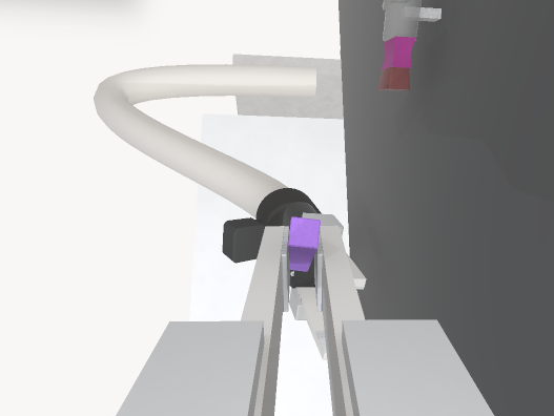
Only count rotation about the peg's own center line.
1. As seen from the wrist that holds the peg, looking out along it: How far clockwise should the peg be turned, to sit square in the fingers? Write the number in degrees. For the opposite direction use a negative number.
-7
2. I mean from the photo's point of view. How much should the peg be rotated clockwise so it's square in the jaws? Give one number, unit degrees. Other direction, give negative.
-7
